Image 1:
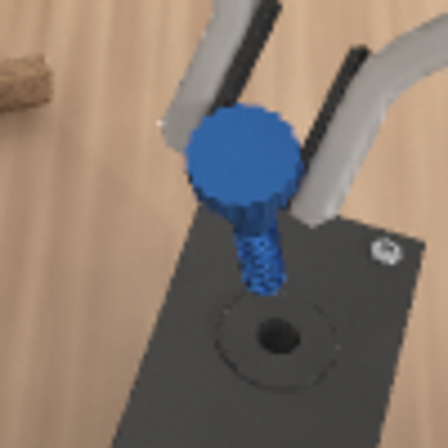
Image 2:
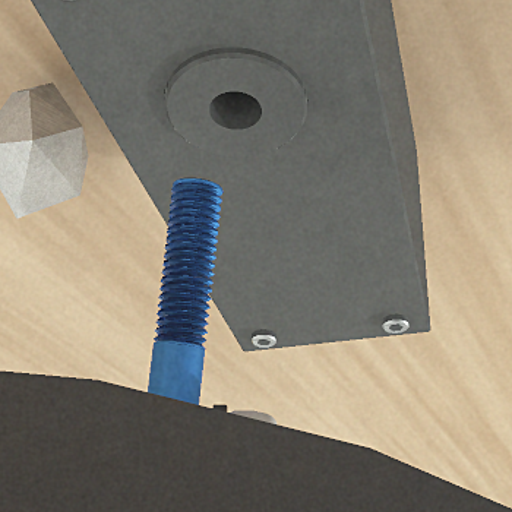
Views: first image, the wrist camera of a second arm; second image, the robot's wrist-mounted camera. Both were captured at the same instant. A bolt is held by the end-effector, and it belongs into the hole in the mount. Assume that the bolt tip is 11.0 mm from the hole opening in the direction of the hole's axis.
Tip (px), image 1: (264, 276)
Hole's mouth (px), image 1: (277, 336)
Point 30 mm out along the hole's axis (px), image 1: (315, 195)
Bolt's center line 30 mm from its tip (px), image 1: (246, 176)
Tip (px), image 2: (197, 186)
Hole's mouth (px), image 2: (235, 111)
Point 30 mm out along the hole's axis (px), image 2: (223, 327)
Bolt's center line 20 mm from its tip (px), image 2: (177, 358)
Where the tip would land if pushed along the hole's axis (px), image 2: (203, 114)
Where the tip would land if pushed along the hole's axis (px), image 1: (251, 326)
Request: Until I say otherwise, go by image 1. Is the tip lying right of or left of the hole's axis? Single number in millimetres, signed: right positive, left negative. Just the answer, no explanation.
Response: -3.9
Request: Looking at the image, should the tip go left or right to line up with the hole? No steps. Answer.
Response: Right
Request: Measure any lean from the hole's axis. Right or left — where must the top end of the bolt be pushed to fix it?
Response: It must be pushed to the right.
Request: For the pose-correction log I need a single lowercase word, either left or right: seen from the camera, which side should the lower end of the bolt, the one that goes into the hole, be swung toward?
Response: left
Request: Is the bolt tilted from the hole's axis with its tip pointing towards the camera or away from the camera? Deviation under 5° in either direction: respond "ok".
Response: Away
